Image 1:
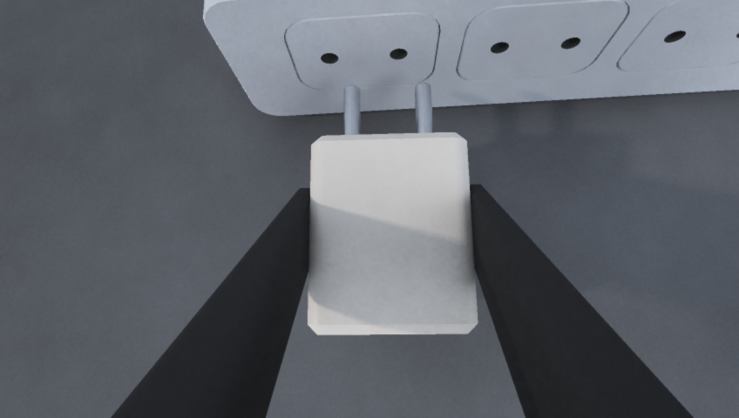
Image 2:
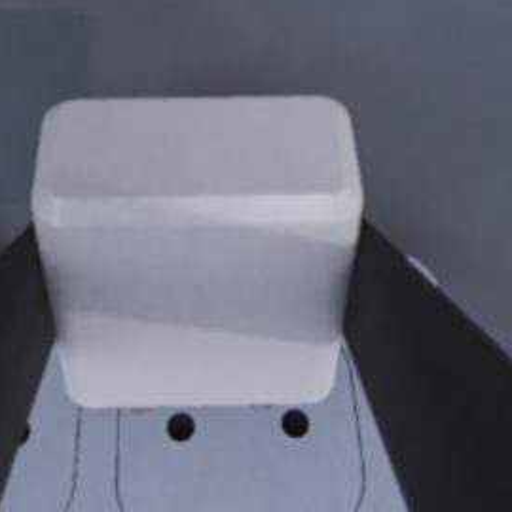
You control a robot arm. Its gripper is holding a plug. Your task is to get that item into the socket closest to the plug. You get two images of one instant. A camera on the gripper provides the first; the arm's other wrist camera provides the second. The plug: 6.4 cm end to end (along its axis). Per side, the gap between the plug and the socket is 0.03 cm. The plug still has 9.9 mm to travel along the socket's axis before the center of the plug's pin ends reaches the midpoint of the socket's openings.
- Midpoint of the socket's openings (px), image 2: [237, 425]
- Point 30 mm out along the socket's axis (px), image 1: [367, 157]
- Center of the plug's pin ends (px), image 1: [387, 86]
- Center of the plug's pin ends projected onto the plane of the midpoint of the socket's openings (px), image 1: [385, 55]

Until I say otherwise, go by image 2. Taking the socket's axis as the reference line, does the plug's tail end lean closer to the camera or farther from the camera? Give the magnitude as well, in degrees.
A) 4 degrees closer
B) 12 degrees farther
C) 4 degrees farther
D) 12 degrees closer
C

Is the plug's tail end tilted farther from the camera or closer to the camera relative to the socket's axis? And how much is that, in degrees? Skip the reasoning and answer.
Farther, 4 degrees

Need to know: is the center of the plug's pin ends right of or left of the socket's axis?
Left
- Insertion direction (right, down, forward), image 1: [-0.04, -0.96, 0.28]
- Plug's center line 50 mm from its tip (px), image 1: [391, 274]
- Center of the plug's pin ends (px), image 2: [200, 401]

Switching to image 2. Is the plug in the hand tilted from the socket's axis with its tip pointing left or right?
Left
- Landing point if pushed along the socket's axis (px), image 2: [202, 426]
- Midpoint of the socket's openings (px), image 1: [364, 56]
